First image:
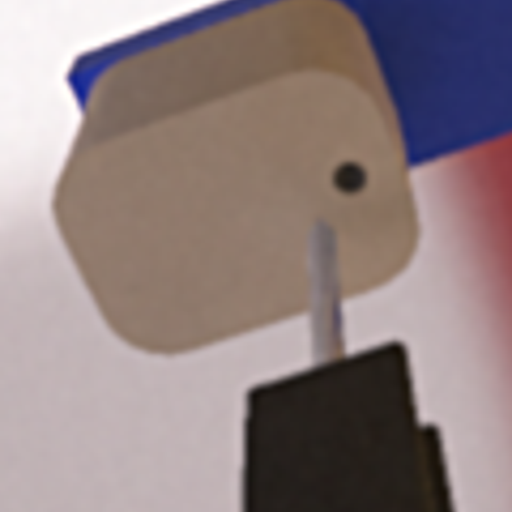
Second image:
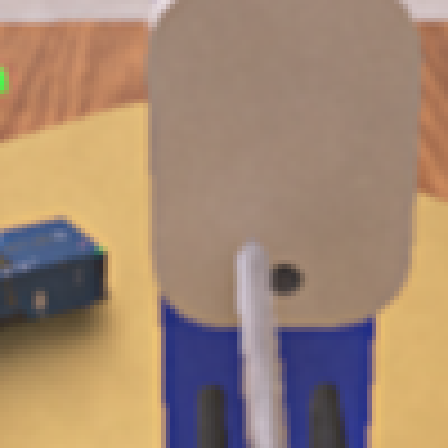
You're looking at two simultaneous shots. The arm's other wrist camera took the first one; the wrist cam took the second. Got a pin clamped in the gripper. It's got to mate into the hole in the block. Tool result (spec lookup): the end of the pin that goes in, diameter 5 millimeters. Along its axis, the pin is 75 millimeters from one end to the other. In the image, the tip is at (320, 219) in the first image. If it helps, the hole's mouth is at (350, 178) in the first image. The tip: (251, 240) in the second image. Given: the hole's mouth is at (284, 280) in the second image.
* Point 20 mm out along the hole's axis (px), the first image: (355, 228)
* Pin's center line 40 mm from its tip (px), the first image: (327, 334)
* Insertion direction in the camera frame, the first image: [-0.01, -0.37, 0.93]
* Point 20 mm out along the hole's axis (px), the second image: (291, 337)
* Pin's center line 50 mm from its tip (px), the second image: (263, 396)
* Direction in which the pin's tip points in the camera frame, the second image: [-0.01, -0.37, 0.93]
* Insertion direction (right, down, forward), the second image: [-0.01, -0.37, 0.93]
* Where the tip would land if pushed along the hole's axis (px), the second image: (251, 240)
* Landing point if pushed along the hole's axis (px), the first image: (320, 219)
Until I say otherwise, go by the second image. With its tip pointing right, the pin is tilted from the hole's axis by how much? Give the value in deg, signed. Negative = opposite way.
0
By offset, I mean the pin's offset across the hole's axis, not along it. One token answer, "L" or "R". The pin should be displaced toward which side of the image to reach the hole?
R
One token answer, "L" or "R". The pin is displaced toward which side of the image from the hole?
L
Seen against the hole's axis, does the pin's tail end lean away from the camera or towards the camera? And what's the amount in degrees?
0°
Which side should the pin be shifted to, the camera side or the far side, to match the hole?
The far side, 8 mm.
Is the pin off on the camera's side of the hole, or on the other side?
the camera's side
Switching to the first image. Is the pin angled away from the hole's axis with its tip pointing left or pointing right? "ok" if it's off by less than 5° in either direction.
ok
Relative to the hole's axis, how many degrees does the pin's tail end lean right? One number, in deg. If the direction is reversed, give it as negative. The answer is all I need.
0
